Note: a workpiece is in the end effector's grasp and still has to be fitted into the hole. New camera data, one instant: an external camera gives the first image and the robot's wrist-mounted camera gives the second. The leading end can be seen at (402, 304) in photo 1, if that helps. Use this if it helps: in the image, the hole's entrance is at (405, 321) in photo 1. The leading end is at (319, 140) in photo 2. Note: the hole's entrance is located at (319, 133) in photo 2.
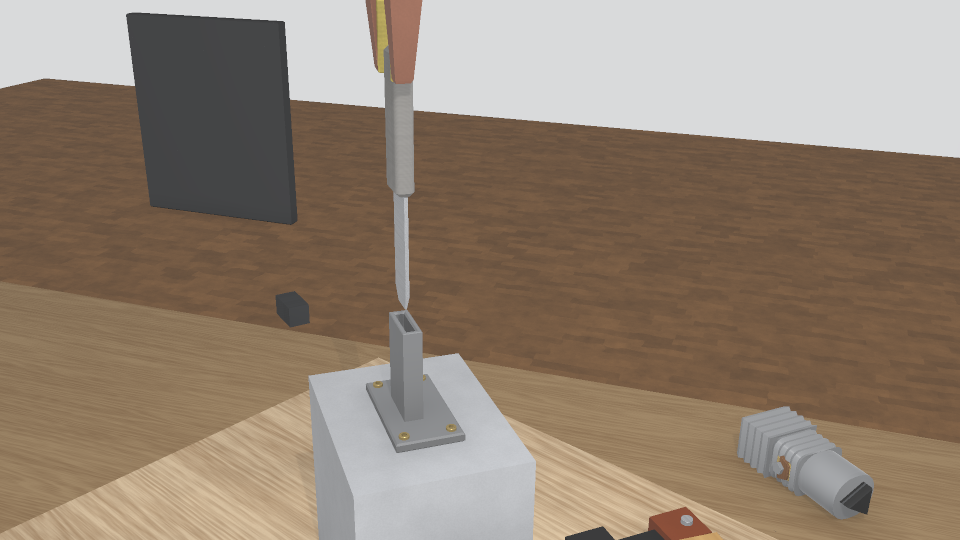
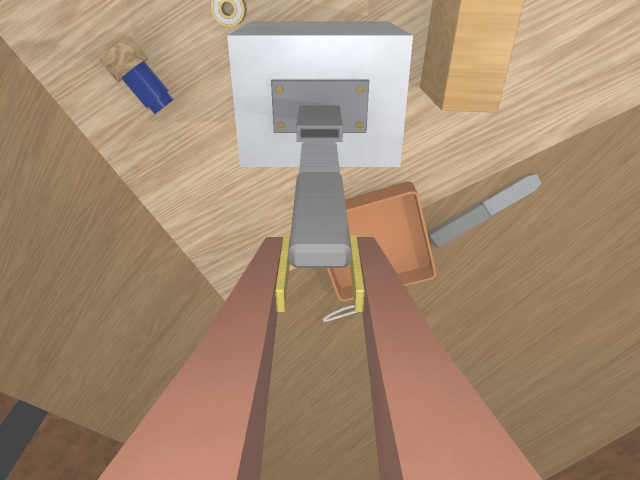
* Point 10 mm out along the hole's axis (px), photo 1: (404, 303)
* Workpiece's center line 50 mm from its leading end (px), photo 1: (400, 208)
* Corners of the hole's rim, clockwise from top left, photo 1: (395, 313), (403, 312), (415, 330), (406, 331)
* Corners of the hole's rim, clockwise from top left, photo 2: (300, 130), (338, 130), (338, 137), (300, 137)
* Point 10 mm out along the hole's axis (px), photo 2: (319, 139)
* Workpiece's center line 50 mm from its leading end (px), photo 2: (319, 173)
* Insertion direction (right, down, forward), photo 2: [0.00, -0.50, 0.86]
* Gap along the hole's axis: 9 mm
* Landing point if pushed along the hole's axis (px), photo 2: (319, 135)
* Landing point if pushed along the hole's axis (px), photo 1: (403, 321)

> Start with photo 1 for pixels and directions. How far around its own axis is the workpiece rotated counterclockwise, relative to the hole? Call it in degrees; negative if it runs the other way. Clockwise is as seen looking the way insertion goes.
0

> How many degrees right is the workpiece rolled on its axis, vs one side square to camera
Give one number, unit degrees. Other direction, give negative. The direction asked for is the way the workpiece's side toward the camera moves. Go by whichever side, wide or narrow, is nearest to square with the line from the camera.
+15

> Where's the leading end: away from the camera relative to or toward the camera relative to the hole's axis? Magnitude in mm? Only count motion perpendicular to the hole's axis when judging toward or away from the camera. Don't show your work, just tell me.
0 mm

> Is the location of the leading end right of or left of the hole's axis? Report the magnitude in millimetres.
Left, 1 mm

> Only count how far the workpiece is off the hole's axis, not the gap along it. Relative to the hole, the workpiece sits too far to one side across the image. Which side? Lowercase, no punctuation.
left

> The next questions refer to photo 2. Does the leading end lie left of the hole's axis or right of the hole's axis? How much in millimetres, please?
0 mm
